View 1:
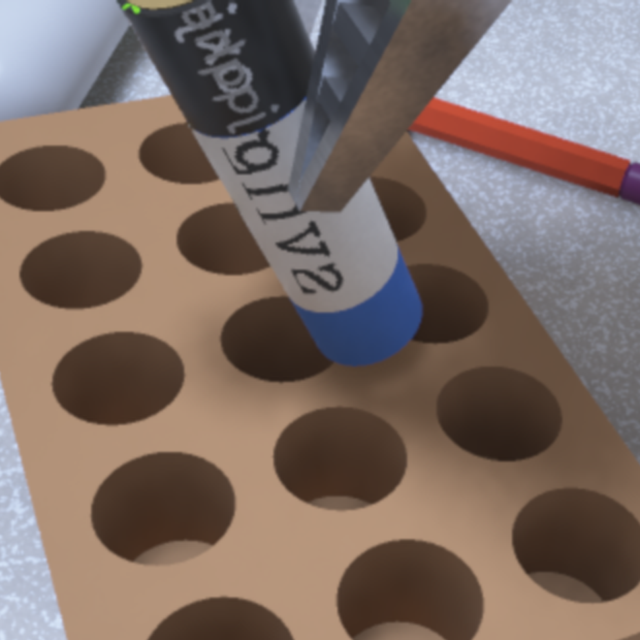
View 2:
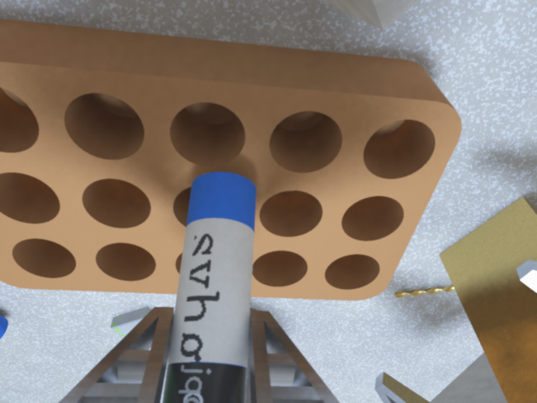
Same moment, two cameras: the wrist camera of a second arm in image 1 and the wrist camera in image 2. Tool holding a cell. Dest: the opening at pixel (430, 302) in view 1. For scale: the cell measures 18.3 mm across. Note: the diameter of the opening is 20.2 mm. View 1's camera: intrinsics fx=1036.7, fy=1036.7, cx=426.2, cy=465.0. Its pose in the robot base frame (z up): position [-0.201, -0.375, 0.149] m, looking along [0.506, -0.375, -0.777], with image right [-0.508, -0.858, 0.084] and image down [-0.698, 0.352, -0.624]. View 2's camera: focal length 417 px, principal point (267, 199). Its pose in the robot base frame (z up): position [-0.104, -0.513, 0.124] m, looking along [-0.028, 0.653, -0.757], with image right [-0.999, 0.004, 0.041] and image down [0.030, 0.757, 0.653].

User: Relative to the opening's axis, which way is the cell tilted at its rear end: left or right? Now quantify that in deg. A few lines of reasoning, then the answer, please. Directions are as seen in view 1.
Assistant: Tip at (368, 321)
50 mm back along its center line: (242, 69)
If it were straight, that would be at (384, 29)
The difference has a component of 136.7 px left
At about 8.1 px/mm, that's 136.7 / 8.1 = 16.9 mm
Its rear end leans asin(16.9 / 50) = 20° that way, so its tip points right
So: left, 20 degrees

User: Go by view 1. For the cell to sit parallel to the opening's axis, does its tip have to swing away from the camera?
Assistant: no

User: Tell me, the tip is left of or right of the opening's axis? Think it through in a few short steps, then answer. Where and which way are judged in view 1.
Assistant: Tip at (368, 321), opening at (430, 302)
Gap along the axis ≈ 4.4 mm
Pushed straight in, it lands at (367, 341)
Its miss has a component of 59.9 px left
Scale that way ≈ 5.91 px/mm
Offset = 59.9 / 5.91 = 10.1 mm
So: left

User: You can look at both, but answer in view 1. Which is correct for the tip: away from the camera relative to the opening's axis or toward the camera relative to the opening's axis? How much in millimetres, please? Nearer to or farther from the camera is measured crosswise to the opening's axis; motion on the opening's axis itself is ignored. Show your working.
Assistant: View 1: tip at (368, 321), opening at (430, 302)
View 2: tip at (224, 187), opening at (207, 136)
Let g be the gap along the axis, d the offset away from view 1's camera, and s the offset to the right in view 1
s ≈ -10.1 mm
In view 1 it looks -4.3 mm out along the axis: 0.74 g + 0.67 d + 0.03 s = -4.3
In view 2 it looks 6.4 mm across the axis (right is positive): -0.93 d + 0.37 s = 6.4
Solving: g = 4.5 mm, d = -10.9 mm
So: toward, 10.9 mm
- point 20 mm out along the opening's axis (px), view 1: (441, 207)
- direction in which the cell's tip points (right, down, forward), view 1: [0.26, 0.51, 0.82]
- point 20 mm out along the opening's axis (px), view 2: (202, 182)
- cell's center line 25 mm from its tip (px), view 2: (216, 272)
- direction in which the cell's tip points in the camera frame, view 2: [0.03, -0.88, 0.47]
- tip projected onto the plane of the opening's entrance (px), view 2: (225, 178)

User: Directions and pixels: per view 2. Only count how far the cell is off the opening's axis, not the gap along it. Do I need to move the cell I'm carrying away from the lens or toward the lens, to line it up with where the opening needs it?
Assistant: I need to move it toward the lens.

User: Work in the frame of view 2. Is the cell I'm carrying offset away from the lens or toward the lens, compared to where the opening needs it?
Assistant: It's offset away from the lens.
